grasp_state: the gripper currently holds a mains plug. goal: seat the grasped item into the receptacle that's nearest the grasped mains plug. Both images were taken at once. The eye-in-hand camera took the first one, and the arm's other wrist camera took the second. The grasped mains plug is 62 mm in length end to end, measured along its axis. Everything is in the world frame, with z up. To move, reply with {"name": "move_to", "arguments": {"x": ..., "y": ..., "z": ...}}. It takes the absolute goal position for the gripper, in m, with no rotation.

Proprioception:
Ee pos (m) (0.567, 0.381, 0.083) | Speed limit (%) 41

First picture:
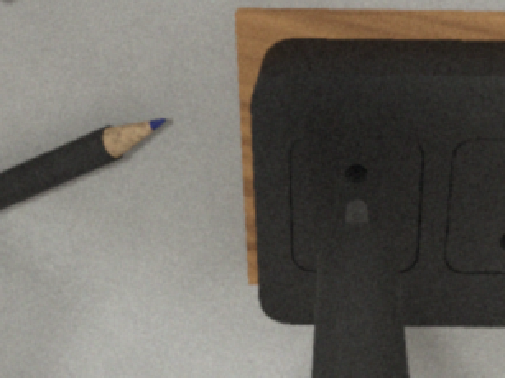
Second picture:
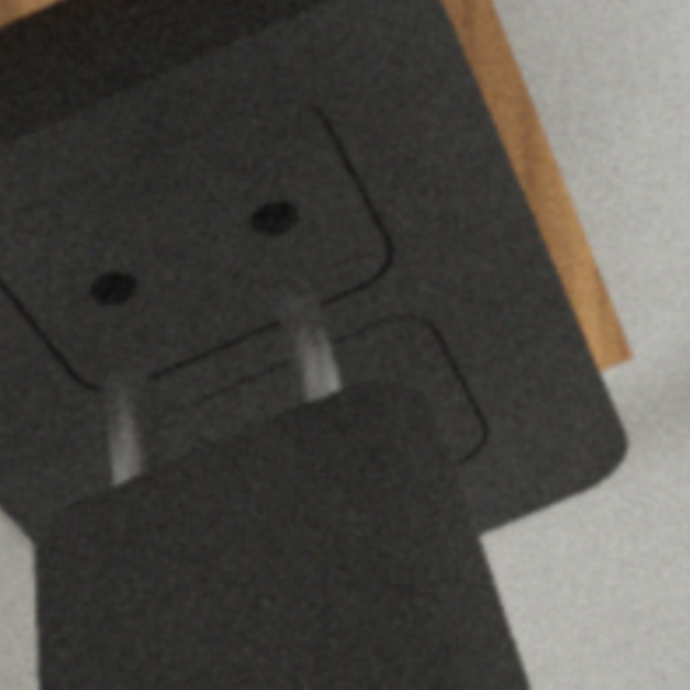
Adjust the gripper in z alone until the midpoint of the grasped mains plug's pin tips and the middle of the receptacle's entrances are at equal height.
{"name": "move_to", "arguments": {"x": 0.567, "y": 0.381, "z": 0.071}}
